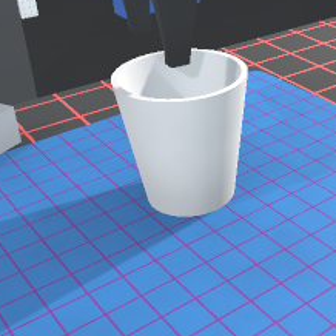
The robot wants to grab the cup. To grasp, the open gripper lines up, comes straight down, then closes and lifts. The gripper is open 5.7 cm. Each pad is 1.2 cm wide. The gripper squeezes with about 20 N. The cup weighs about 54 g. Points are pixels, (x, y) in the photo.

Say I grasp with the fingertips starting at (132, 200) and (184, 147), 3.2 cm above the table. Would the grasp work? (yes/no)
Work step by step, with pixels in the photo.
Way in: clear.
The fingers overlap it by 4.6 cm from their tips.
Width at the pads: 0.8 cm
Once gripped, the pads press on it about 5° from head-on.
Weight: about 54 g
Center of mass: (186, 138), 3.2 cm horizontally from the middle of where it's gripped
The pads can hold that.
Answer: yes
